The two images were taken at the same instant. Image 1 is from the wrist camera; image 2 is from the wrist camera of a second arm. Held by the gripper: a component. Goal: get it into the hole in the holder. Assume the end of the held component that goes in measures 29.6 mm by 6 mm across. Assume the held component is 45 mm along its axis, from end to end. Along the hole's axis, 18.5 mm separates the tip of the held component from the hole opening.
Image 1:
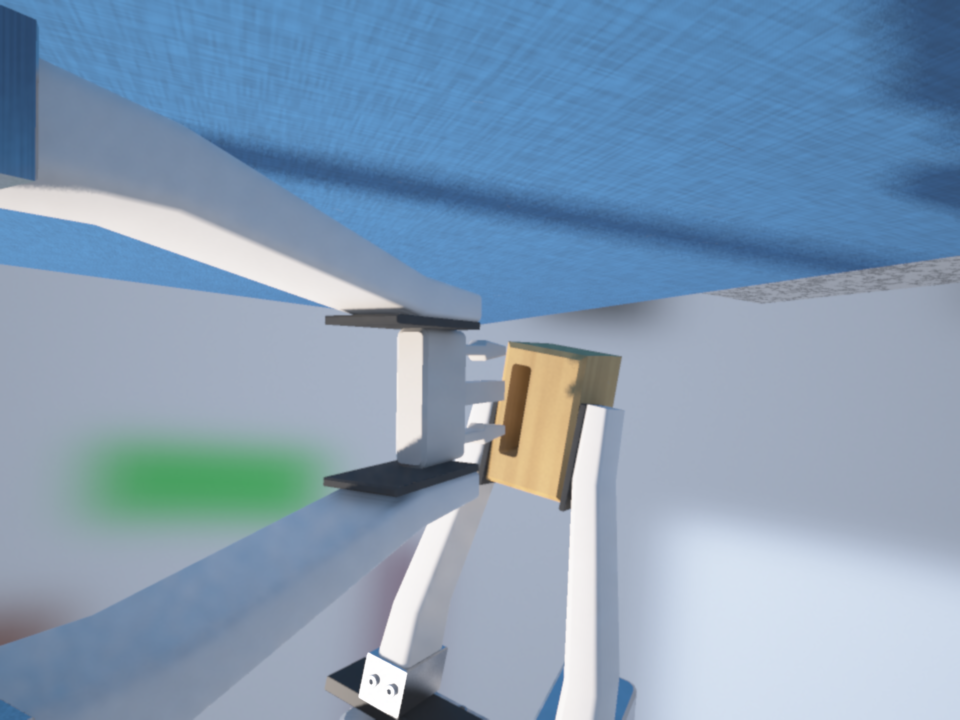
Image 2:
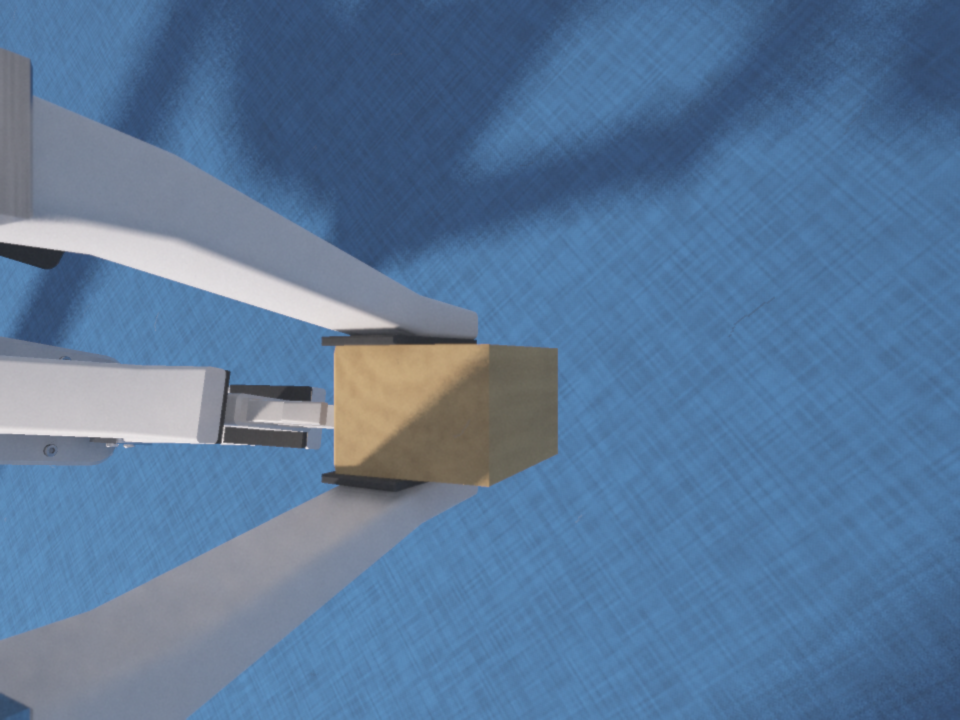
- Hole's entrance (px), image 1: [514, 410]
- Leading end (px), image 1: [496, 390]
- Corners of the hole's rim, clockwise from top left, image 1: [512, 362], [532, 366], [516, 458], [497, 453]
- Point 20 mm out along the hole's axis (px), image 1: [485, 415]
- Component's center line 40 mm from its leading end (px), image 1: [420, 397]
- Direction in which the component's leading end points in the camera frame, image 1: [0.49, 0.00, 0.87]
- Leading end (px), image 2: [349, 417]
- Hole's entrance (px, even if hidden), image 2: [390, 428]
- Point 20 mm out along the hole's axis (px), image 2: [327, 425]
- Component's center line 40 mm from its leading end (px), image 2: [241, 412]
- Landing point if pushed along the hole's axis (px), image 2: [406, 419]
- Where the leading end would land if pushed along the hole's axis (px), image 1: [523, 387]
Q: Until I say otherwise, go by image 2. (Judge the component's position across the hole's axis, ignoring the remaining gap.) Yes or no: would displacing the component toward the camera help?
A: Yes
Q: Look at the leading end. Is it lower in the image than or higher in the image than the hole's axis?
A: Higher
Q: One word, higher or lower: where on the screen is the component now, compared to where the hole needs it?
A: higher
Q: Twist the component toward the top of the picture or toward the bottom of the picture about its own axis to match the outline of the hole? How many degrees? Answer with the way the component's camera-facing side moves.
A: Down, 9°
